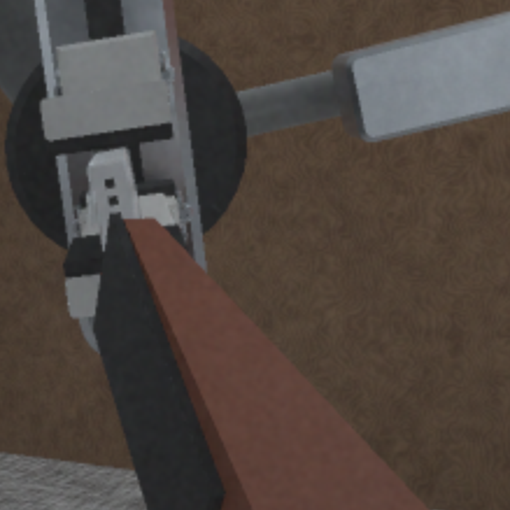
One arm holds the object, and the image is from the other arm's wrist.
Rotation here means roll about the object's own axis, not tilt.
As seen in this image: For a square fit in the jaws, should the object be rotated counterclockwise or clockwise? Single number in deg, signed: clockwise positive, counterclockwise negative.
3.6

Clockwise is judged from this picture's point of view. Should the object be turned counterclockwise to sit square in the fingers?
No

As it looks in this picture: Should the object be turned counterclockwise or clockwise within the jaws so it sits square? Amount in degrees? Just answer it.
3.6 degrees clockwise
